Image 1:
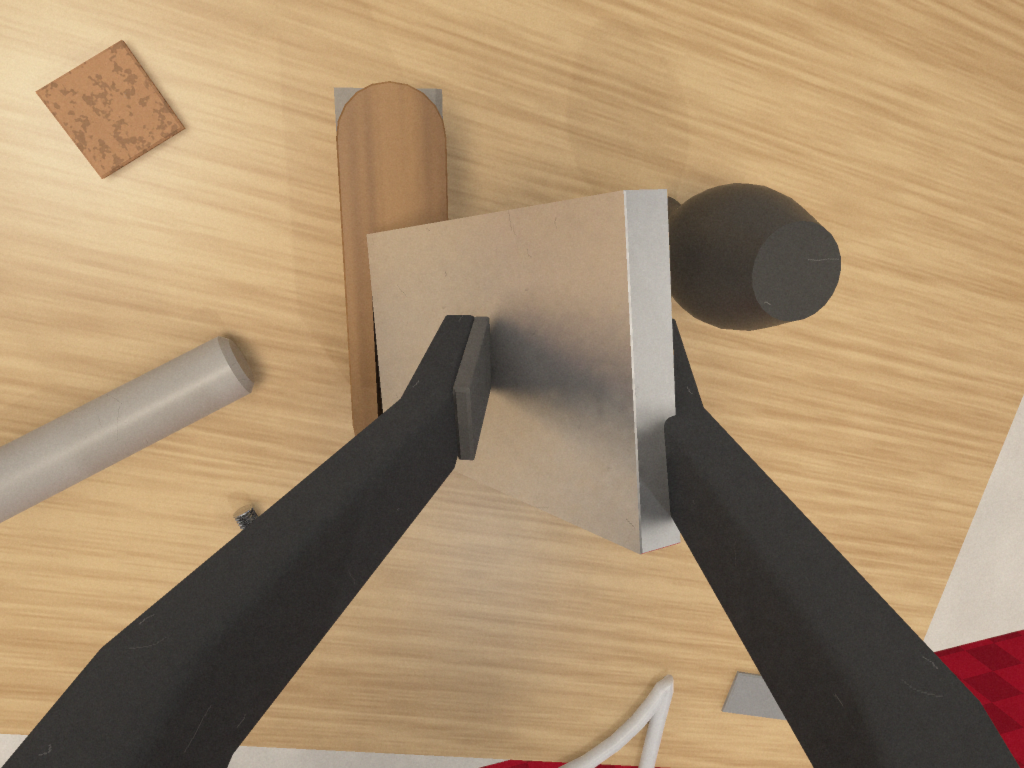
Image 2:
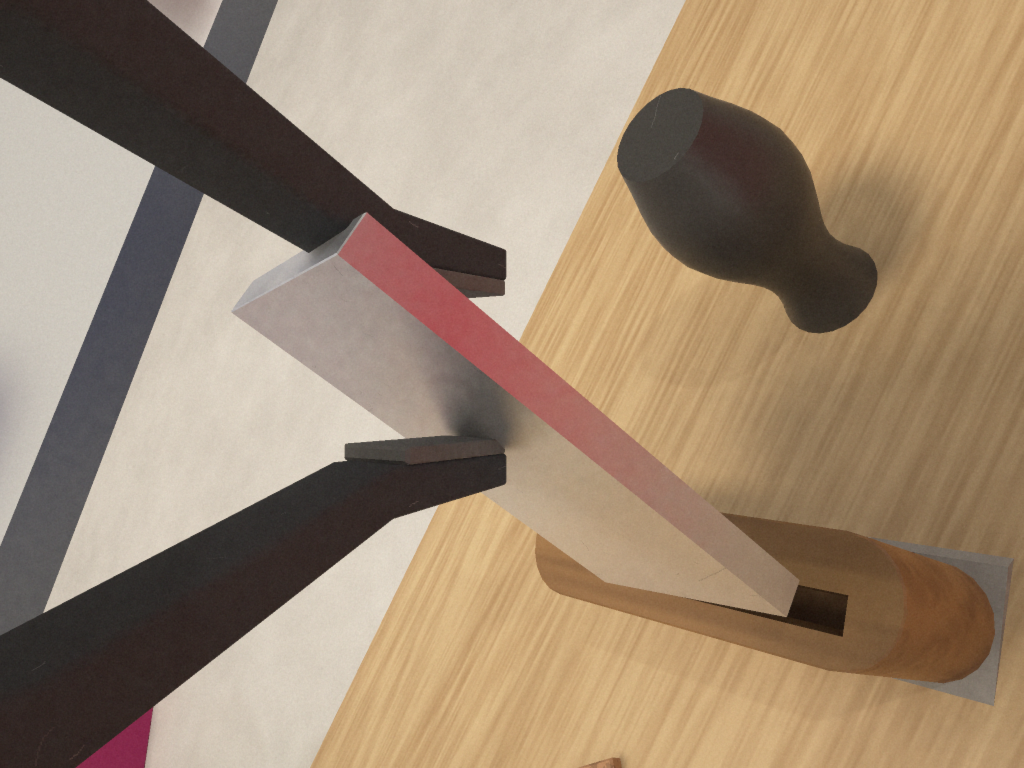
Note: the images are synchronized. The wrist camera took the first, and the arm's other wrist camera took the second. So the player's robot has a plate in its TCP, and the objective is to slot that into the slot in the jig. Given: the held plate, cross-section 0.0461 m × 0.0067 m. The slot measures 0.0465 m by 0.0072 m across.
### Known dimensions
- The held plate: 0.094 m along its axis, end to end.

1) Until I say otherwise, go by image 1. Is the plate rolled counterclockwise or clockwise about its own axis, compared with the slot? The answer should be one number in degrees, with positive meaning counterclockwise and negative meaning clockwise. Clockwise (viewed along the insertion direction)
1
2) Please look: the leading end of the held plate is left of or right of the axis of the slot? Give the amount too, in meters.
0.0000 m
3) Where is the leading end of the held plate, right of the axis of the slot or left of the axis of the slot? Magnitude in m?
0.0000 m
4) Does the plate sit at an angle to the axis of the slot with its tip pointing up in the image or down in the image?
down
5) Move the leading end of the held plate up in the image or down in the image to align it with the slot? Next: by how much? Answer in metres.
0.0023 m down
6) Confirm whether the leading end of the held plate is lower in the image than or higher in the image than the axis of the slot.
higher
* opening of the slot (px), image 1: [389, 337]
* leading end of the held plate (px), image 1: [390, 337]
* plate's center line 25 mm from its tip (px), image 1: [435, 343]
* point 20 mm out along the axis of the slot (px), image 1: [392, 358]
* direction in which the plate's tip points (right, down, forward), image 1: [-0.49, -0.10, 0.87]
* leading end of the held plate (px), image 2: [692, 581]
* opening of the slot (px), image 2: [731, 589]
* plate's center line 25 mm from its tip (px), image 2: [605, 514]
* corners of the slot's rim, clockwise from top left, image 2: [642, 552], [848, 595], [842, 637], [636, 585]
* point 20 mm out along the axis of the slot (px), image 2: [668, 577]
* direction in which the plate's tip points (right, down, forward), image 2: [0.70, 0.57, 0.42]
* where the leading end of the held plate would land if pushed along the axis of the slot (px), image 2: [721, 587]
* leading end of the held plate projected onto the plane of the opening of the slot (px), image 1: [388, 328]
